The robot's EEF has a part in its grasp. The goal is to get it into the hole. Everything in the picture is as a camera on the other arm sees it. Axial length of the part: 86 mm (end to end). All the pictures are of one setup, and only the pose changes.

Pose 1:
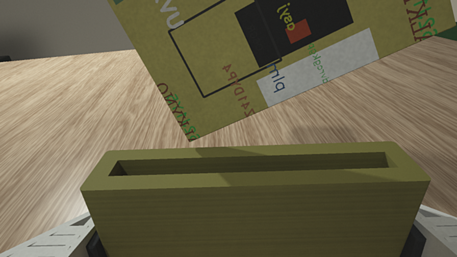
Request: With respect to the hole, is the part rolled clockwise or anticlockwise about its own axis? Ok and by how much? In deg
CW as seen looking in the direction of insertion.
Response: clockwise, 4°
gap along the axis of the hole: 14.4 mm

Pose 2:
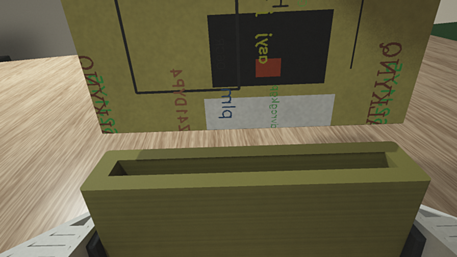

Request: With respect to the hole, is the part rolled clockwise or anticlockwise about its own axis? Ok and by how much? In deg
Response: 0°
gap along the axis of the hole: 10.4 mm

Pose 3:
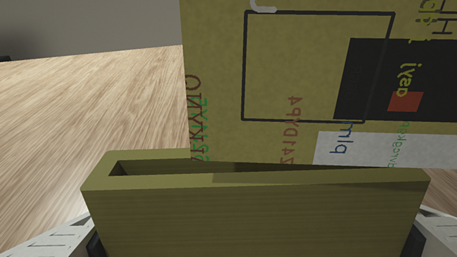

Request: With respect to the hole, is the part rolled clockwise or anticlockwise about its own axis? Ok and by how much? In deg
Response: clockwise, 2°
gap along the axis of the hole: 7.2 mm

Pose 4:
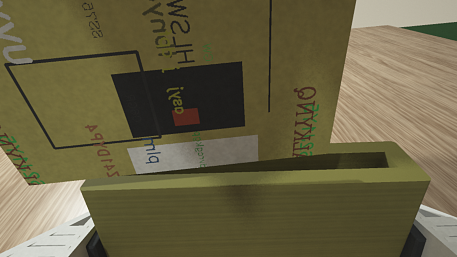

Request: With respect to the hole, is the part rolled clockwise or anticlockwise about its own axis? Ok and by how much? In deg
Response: anticlockwise, 4°
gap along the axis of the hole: 3.6 mm

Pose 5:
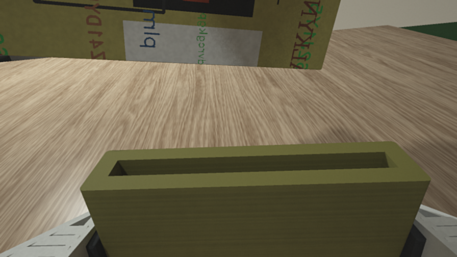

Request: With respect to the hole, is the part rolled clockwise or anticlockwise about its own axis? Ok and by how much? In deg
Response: anticlockwise, 12°
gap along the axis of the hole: 24.4 mm

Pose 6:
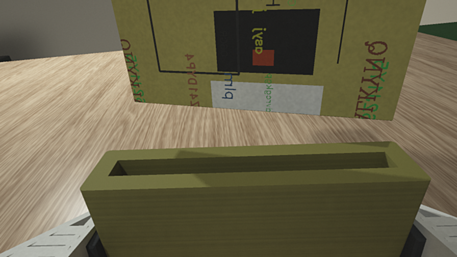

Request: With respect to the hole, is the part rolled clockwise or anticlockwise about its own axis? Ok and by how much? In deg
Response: clockwise, 15°
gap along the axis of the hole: 9.9 mm

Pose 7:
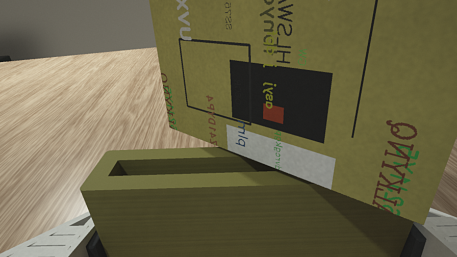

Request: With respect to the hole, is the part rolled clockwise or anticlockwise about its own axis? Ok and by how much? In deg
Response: clockwise, 39°
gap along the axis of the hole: 1.2 mm
